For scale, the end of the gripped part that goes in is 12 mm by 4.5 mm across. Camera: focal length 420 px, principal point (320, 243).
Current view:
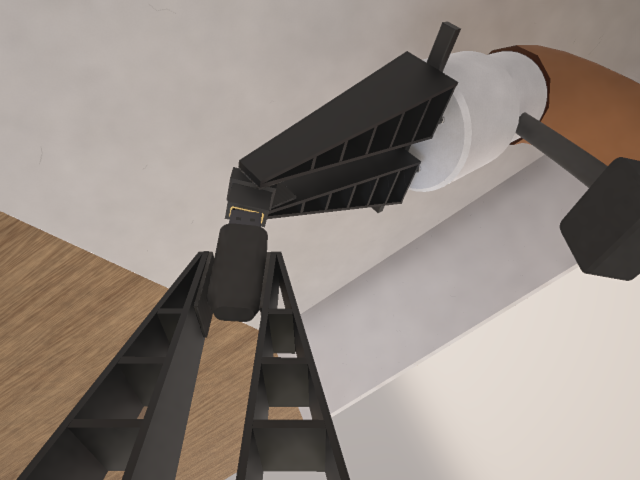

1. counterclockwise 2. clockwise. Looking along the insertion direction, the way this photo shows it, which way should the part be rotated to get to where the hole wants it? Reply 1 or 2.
2

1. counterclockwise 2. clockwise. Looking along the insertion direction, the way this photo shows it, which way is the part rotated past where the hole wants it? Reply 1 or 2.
1

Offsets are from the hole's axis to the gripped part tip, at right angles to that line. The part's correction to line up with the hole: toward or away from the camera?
Away

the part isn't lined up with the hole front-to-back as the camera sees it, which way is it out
forward, toward the camera

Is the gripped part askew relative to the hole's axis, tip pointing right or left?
left

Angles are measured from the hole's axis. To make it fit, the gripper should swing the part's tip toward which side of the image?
Right

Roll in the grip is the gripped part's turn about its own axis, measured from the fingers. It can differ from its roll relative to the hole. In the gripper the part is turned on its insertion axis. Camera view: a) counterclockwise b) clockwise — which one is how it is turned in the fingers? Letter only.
b

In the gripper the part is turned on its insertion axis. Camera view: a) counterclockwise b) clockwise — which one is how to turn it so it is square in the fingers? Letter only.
a

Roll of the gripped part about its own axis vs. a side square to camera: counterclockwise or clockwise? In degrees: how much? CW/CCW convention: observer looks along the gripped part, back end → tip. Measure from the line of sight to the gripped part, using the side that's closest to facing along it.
2 deg counterclockwise

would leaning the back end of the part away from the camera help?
yes
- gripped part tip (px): (246, 215)
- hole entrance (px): (246, 215)
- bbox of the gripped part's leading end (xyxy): [230, 209, 261, 221]
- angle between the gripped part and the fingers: 5 deg
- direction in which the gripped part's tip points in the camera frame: [-0.07, -0.63, 0.77]

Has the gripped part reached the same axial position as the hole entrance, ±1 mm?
no
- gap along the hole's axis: 4.2 mm
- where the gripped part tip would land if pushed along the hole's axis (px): (247, 208)
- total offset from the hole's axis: 3.4 mm
